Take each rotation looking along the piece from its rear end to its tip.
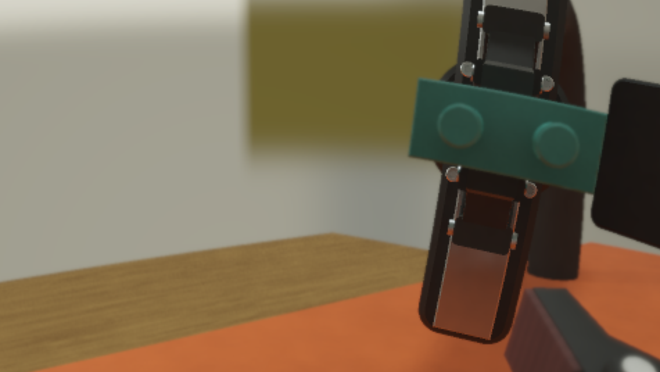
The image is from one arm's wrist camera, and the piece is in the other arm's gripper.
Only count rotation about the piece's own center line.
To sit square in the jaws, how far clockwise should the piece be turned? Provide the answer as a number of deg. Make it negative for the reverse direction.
0
